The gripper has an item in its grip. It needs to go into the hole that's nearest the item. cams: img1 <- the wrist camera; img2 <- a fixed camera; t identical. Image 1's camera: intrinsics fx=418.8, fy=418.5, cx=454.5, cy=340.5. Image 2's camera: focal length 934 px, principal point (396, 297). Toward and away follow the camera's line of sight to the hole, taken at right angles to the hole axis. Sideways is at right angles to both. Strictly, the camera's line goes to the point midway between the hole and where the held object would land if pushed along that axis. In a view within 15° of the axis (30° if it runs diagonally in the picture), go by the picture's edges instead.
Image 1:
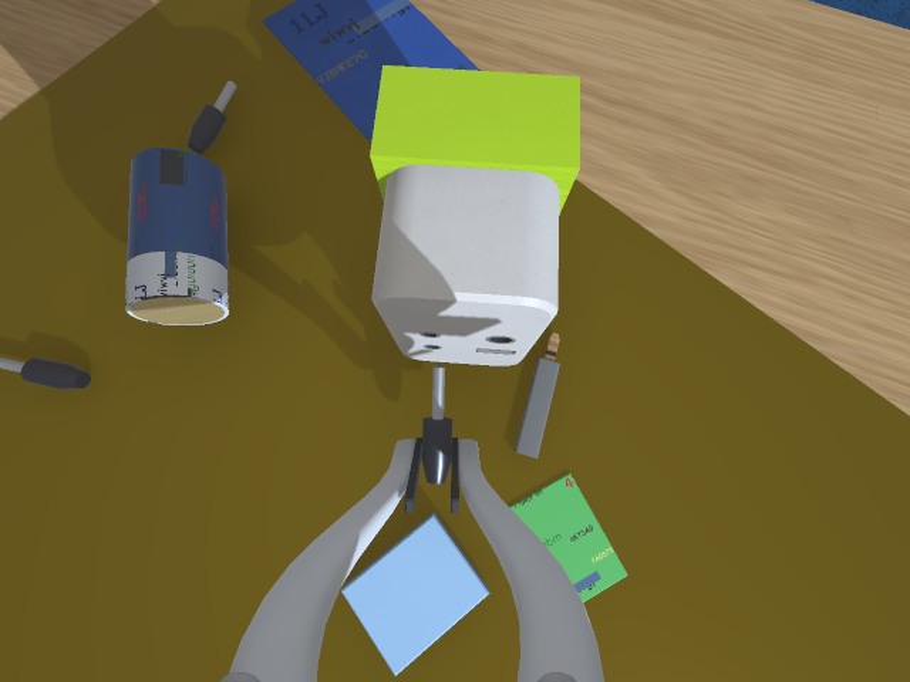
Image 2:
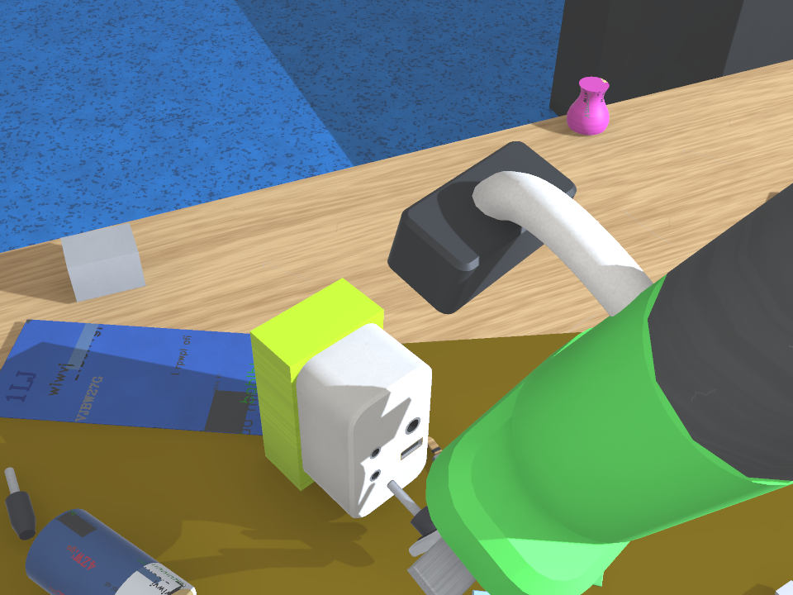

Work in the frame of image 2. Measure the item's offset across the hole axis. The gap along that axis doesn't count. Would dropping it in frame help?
Yes

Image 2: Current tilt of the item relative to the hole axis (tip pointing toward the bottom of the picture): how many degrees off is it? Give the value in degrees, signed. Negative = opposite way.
-5

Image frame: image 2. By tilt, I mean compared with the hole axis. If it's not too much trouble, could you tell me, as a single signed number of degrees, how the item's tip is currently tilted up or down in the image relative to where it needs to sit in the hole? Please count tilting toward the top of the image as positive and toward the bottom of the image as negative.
+5°

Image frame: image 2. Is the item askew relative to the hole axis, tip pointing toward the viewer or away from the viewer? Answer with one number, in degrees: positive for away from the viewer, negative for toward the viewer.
-15

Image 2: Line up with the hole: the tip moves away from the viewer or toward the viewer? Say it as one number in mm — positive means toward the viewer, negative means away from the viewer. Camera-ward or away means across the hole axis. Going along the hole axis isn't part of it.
+2.3

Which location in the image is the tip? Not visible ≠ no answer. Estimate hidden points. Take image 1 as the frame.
(439, 365)

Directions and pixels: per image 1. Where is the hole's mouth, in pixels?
(432, 347)

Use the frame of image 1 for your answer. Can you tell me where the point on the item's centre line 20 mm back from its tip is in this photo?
(437, 425)

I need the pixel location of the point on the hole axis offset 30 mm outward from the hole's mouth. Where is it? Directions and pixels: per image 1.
(424, 439)

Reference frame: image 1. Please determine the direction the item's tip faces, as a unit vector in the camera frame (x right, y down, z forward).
[0.03, -1.00, -0.02]

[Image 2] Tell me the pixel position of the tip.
(389, 482)

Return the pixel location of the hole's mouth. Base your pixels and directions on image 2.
(375, 475)

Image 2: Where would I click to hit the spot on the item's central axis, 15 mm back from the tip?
(414, 508)

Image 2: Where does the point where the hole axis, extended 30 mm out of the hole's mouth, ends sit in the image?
(424, 520)

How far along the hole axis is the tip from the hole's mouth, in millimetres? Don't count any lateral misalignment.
6.0 mm

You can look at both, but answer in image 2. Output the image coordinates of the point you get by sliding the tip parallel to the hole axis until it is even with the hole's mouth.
(379, 473)

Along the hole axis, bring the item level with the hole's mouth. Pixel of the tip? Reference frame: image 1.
(440, 348)
